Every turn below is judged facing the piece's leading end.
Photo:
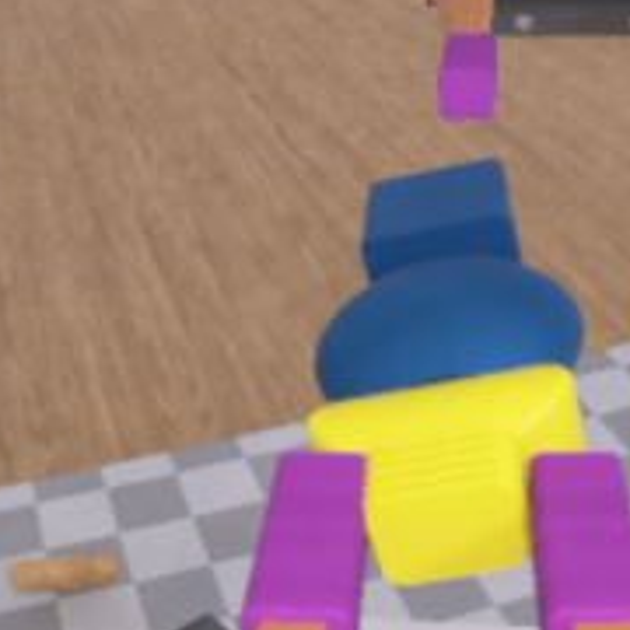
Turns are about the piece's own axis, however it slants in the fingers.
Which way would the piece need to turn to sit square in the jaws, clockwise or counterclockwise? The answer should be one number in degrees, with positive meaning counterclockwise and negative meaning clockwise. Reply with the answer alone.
+12.3
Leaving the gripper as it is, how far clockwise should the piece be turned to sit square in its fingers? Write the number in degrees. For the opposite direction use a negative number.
-12.3
